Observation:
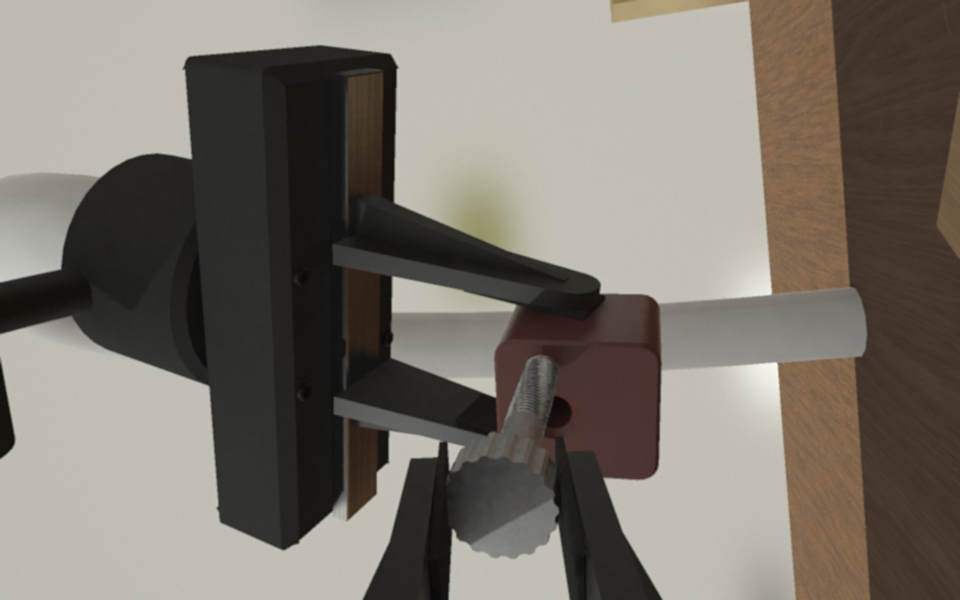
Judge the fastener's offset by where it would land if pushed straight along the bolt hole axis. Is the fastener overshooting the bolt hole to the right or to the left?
left
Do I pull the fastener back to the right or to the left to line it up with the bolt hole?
right
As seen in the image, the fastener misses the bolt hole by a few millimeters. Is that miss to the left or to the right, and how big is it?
To the left, 5.0 mm
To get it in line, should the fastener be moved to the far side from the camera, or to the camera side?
To the far side from the camera, 11.9 mm.
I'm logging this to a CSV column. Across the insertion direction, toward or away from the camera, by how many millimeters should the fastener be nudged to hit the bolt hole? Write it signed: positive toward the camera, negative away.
-11.9
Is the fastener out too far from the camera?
No
